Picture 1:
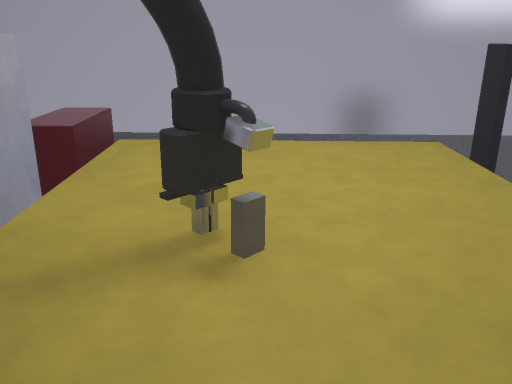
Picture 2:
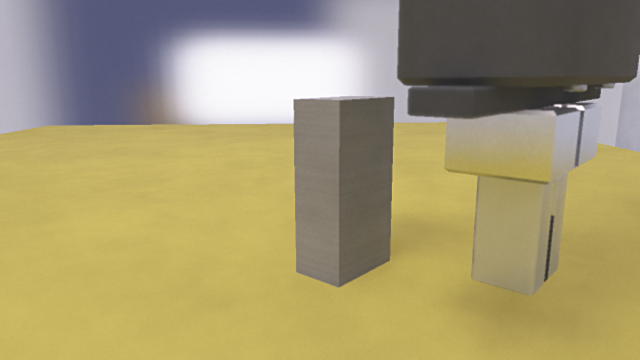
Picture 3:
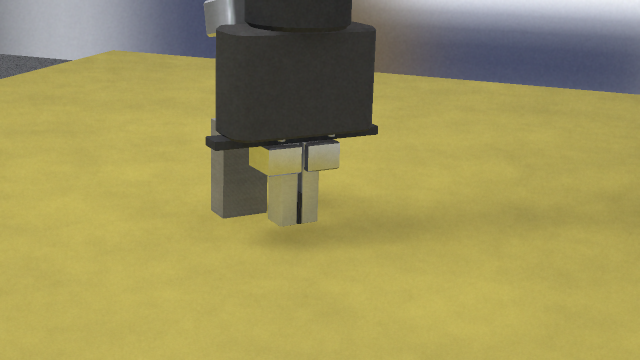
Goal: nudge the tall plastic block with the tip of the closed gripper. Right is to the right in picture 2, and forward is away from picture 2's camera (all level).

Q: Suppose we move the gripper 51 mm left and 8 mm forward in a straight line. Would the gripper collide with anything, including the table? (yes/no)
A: yes
